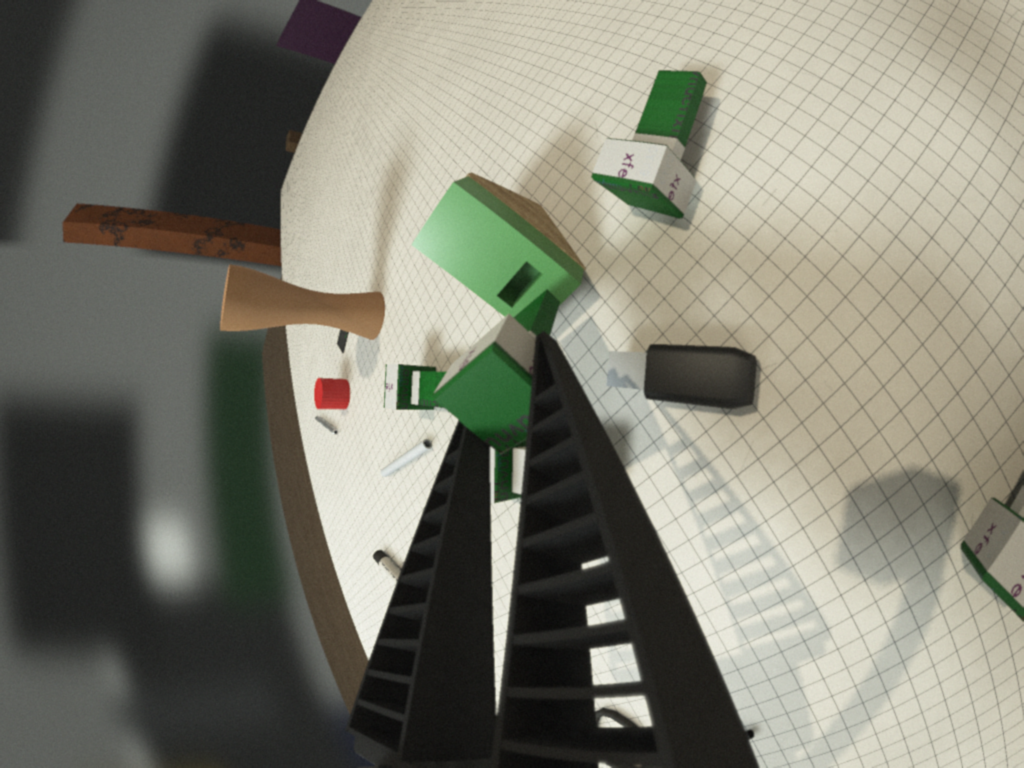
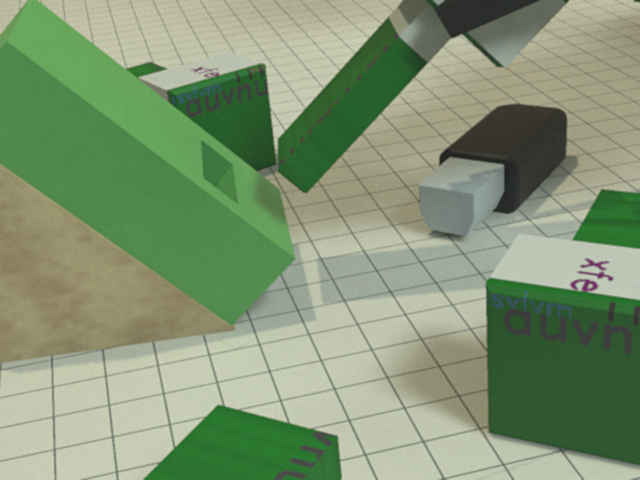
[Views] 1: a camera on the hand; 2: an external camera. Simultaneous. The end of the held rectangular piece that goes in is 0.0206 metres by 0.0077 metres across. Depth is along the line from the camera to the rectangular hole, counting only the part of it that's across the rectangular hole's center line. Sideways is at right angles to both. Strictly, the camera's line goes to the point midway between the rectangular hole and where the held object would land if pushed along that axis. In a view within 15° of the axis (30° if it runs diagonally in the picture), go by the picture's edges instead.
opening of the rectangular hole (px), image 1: (519, 285)
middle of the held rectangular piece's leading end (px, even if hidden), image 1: (536, 309)
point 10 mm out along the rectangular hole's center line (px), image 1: (514, 294)
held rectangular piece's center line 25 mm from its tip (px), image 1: (523, 339)
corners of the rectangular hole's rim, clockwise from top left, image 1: (526, 261), (542, 274), (512, 308), (496, 295)
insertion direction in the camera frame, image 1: [0.22, -0.58, 0.78]
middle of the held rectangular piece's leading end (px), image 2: (289, 167)
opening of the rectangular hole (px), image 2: (218, 170)
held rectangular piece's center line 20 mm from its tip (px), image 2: (354, 96)
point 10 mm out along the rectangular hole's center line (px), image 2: (250, 135)
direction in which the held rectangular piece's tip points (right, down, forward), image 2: [-0.67, 0.70, 0.26]
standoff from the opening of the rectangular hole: 9.9 mm
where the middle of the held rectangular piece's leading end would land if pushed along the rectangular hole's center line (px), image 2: (259, 200)
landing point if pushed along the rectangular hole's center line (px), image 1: (539, 300)
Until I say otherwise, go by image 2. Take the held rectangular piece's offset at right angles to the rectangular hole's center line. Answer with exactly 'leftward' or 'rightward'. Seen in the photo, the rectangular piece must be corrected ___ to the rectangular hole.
leftward
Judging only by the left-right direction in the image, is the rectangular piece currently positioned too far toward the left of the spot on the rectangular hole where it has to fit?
No
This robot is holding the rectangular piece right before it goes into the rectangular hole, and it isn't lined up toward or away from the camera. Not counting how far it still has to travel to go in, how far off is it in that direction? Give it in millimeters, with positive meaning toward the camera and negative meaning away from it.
-4.1 mm
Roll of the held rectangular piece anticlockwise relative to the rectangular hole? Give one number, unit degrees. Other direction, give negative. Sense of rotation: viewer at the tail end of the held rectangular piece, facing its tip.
-6
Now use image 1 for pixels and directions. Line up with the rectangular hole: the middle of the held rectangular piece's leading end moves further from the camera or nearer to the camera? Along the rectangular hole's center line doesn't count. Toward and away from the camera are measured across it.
nearer
